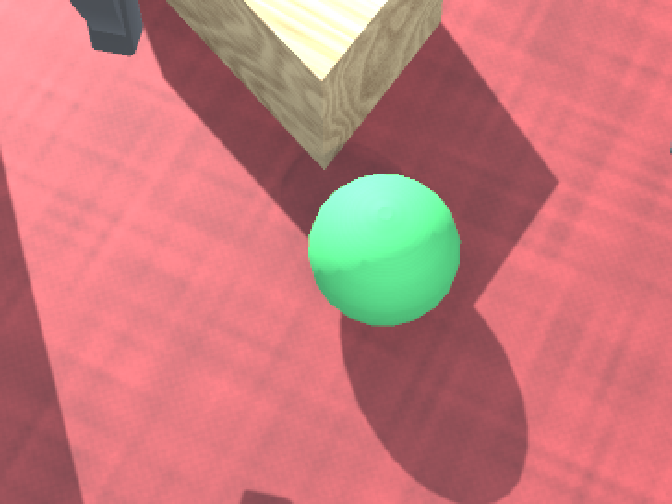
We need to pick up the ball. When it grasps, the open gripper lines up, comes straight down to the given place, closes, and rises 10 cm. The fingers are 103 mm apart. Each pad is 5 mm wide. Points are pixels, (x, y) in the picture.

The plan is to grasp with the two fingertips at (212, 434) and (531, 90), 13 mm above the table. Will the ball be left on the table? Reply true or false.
false
